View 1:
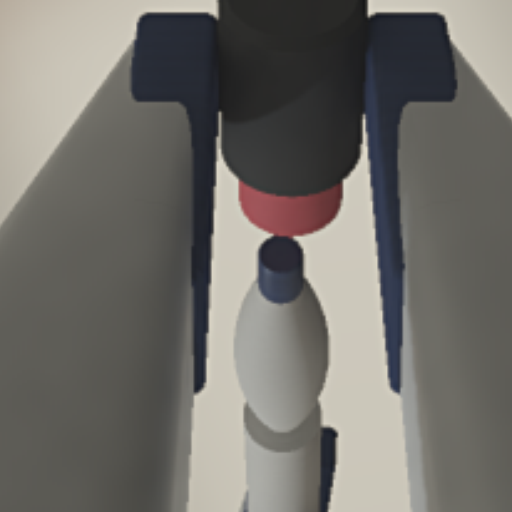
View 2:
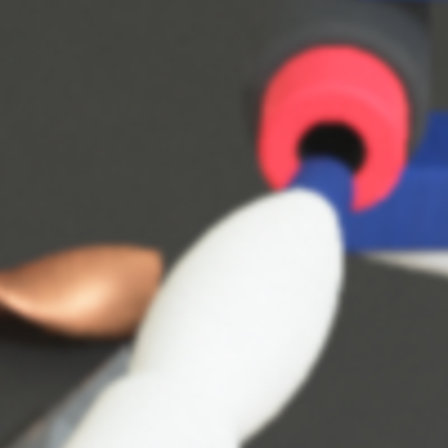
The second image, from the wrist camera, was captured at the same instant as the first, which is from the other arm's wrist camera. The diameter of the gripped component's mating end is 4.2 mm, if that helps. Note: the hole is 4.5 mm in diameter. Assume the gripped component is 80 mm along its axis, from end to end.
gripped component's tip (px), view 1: [280, 253]
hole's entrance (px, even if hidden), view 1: [290, 199]
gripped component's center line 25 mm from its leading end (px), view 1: [281, 375]
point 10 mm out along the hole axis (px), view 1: [289, 275]
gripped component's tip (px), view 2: [324, 187]
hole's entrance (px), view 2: [331, 152]
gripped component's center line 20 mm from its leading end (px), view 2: [235, 327]
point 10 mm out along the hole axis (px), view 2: [326, 219]
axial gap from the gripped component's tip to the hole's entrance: 7.3 mm
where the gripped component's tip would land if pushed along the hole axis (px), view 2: [328, 139]
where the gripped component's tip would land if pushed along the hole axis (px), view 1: [280, 197]
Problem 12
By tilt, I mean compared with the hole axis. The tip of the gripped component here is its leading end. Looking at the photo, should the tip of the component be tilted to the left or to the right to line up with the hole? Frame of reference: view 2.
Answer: To the left.
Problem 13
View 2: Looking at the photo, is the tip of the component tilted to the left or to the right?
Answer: To the right.
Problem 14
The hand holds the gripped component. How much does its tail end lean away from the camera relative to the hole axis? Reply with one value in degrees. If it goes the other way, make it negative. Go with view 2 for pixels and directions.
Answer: 0
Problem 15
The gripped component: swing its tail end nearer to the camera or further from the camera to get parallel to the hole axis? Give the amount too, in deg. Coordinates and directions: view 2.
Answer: 0 degrees
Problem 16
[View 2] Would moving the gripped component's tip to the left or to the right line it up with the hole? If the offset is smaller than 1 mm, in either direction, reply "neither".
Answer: neither
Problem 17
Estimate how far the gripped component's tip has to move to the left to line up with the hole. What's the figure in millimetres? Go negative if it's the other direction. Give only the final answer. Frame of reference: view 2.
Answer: -0.2
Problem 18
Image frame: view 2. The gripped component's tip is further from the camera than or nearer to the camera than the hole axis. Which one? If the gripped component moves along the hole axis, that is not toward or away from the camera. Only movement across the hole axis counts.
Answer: nearer
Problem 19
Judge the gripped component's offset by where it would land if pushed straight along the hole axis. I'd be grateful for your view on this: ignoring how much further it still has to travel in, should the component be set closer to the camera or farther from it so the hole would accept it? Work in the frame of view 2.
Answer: farther
